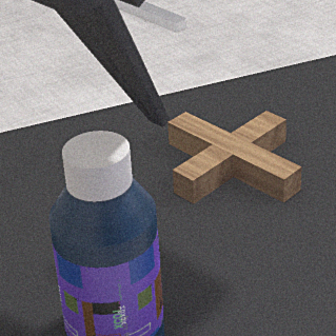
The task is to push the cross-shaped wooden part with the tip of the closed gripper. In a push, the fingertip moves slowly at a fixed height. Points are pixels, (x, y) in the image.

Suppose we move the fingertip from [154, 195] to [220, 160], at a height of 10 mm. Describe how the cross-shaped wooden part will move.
It slides along with almost no turn.
